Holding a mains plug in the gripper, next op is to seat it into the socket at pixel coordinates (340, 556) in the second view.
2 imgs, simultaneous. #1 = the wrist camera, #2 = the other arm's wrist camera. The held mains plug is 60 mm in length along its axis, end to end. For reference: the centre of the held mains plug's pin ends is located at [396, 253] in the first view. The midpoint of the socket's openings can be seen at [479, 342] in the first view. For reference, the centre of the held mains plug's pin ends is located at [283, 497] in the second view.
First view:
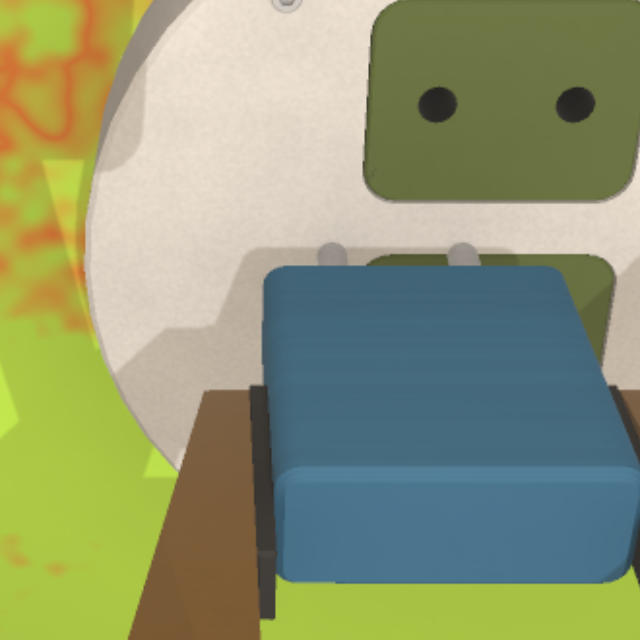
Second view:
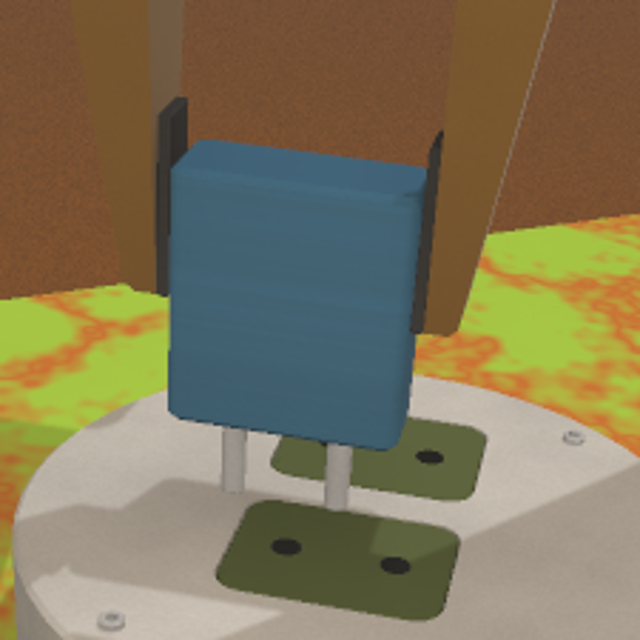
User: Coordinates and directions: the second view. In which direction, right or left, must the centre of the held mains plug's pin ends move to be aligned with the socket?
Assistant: right
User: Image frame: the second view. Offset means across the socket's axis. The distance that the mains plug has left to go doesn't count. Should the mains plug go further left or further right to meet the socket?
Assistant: right
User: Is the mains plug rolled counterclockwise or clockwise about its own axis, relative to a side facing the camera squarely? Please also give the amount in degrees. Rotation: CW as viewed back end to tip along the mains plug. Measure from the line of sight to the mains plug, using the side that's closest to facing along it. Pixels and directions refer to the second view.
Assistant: 11° clockwise
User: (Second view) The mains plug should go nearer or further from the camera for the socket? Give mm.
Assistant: Nearer, 17.8 mm.
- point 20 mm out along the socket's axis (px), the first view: [502, 422]
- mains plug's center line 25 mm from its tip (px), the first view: [417, 350]
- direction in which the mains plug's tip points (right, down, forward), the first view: [0.00, -0.51, 0.86]
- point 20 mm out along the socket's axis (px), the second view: [349, 452]
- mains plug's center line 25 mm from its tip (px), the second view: [291, 371]
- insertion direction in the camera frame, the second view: [-0.06, 0.83, 0.56]
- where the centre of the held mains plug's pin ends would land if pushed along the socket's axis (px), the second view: [283, 498]
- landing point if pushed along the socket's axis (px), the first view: [396, 253]
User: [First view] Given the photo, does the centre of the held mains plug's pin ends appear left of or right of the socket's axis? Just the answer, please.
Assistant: left
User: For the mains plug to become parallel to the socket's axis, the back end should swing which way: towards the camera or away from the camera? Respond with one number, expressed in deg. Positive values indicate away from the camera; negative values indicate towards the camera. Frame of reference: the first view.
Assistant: 0
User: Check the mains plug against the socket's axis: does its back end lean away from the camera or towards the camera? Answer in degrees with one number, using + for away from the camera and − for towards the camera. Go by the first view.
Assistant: 0
